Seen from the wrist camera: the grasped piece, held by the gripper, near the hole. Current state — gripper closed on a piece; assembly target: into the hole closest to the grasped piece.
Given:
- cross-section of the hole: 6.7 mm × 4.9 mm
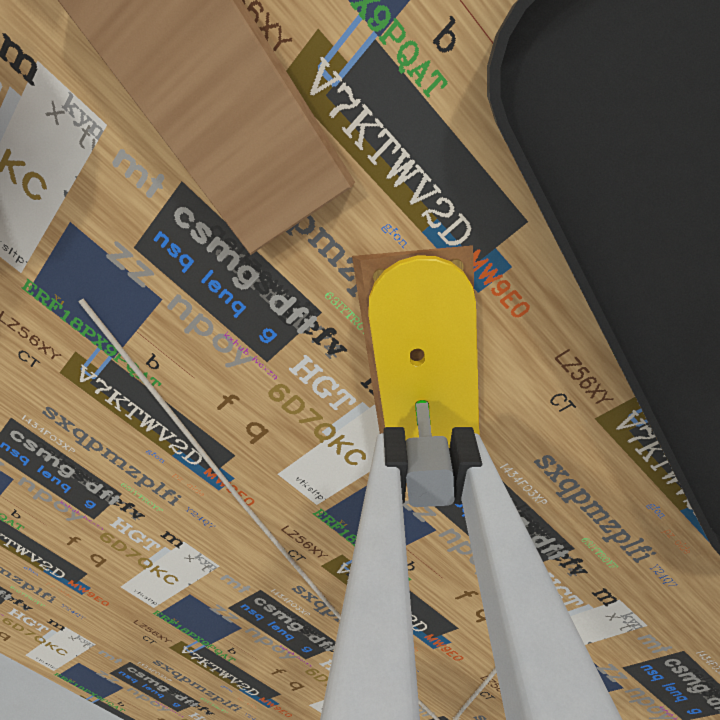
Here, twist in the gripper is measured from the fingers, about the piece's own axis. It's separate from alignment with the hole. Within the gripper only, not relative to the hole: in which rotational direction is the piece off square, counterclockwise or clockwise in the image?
Counterclockwise

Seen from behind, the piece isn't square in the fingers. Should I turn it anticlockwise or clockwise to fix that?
clockwise

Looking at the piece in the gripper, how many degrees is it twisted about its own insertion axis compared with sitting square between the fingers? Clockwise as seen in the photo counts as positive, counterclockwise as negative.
-7°

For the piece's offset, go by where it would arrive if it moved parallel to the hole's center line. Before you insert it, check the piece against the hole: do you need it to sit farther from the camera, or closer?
Farther

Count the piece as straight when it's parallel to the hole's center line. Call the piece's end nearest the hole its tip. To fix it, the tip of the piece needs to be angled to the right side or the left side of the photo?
It needs to be angled to the left side.
